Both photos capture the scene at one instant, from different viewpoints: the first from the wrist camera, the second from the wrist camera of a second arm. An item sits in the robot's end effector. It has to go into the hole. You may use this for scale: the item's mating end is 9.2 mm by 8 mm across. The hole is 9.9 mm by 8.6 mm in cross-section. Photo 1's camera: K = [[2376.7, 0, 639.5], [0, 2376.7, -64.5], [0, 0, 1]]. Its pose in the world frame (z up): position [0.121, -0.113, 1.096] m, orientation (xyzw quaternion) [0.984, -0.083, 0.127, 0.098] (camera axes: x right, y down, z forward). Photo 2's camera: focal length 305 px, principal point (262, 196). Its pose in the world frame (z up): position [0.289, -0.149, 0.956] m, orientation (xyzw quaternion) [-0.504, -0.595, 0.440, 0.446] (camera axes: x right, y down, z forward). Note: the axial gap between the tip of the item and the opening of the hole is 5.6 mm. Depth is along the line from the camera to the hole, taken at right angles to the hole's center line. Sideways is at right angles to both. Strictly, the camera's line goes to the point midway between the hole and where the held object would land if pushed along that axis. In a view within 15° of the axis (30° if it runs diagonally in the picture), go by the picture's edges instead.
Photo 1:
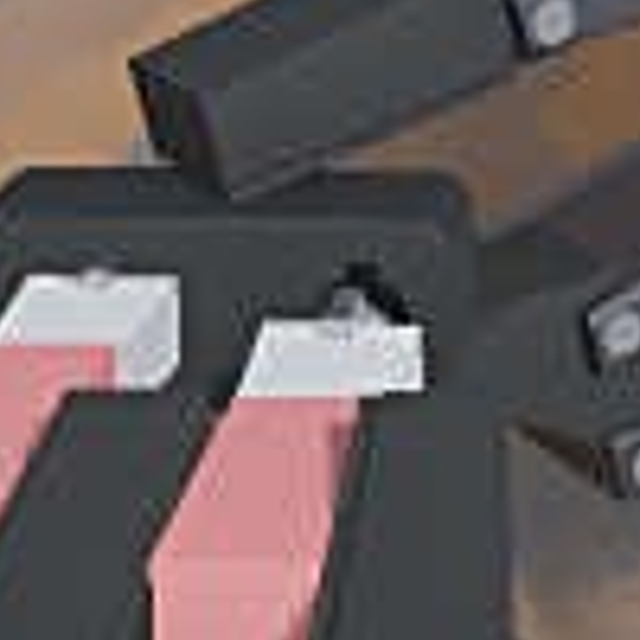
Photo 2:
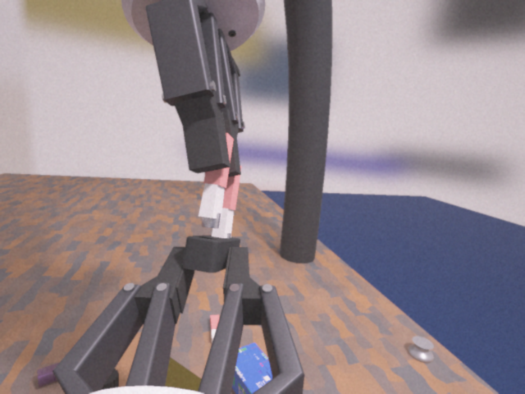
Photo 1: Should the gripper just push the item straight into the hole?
Yes. It's lined up and straight, so push it straight in.
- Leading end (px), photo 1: (352, 345)
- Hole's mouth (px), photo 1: (362, 322)
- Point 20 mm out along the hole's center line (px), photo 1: (325, 410)
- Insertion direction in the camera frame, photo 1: [0.03, -0.19, 0.98]
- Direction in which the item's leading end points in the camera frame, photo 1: [0.03, -0.19, 0.98]
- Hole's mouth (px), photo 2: (207, 238)
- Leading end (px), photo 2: (208, 227)
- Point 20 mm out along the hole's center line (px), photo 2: (212, 200)
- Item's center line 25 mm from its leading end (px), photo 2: (215, 181)
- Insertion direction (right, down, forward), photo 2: [-0.14, 0.99, -0.08]
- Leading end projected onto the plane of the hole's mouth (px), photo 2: (207, 238)
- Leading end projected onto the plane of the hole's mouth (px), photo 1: (362, 322)
